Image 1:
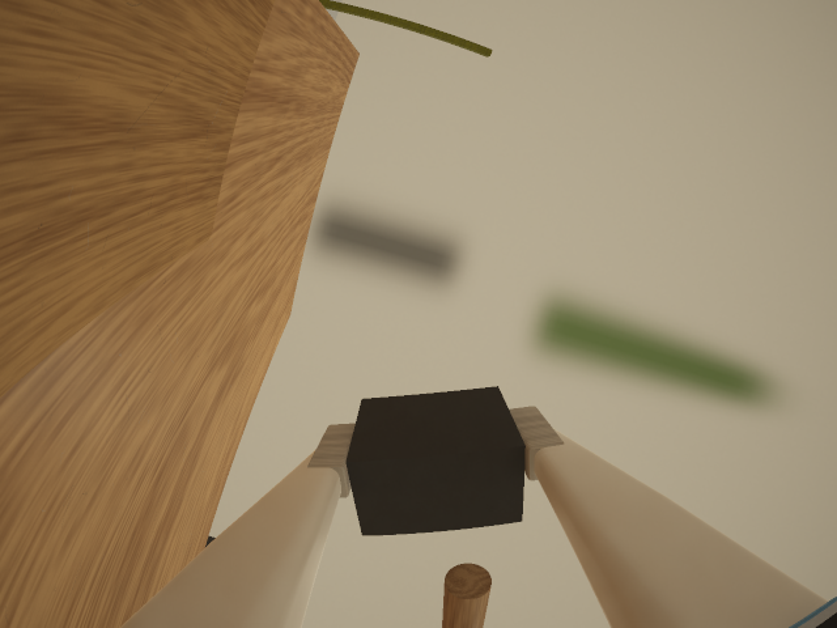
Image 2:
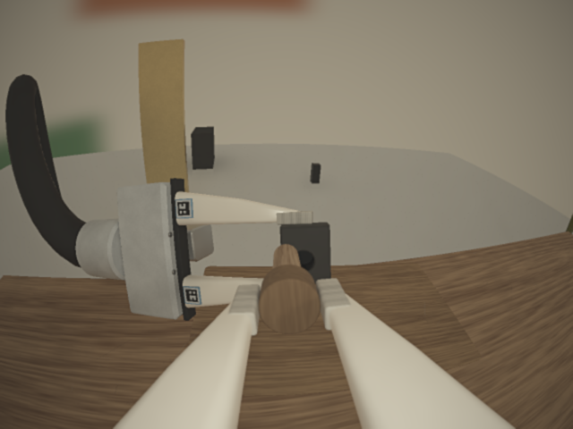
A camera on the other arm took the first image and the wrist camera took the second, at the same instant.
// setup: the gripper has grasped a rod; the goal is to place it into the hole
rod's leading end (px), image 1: (468, 580)
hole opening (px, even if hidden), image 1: (427, 499)
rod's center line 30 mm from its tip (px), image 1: (462, 623)
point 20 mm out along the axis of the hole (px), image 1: (431, 543)
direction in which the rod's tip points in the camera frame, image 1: [-0.01, -0.95, -0.33]
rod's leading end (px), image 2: (285, 256)
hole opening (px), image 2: (303, 261)
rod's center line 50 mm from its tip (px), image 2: (287, 285)
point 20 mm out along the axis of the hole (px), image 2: (303, 268)
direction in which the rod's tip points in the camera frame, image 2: [-0.02, -0.15, 0.99]
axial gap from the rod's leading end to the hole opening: 2.92 cm
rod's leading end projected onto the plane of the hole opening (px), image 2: (288, 247)
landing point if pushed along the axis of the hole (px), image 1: (465, 519)
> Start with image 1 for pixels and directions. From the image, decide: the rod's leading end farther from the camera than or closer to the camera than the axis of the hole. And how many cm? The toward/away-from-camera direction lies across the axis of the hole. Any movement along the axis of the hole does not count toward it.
closer, 1.08 cm
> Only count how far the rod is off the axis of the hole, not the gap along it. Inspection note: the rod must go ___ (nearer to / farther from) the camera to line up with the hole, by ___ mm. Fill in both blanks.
Farther from, 10.8 mm
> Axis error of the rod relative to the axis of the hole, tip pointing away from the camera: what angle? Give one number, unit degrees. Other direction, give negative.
-4
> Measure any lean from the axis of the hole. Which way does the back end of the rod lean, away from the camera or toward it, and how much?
Away from the camera, 4 degrees.
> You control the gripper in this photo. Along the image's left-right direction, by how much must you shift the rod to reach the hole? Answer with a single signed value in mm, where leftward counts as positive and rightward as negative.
+11.1 mm
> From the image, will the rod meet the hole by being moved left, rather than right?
Yes
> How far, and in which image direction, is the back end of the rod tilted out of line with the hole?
5° to the left
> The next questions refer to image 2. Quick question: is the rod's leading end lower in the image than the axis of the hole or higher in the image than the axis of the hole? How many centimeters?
higher, 1.04 cm
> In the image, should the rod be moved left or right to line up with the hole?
Right
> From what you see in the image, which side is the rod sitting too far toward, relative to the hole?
The left
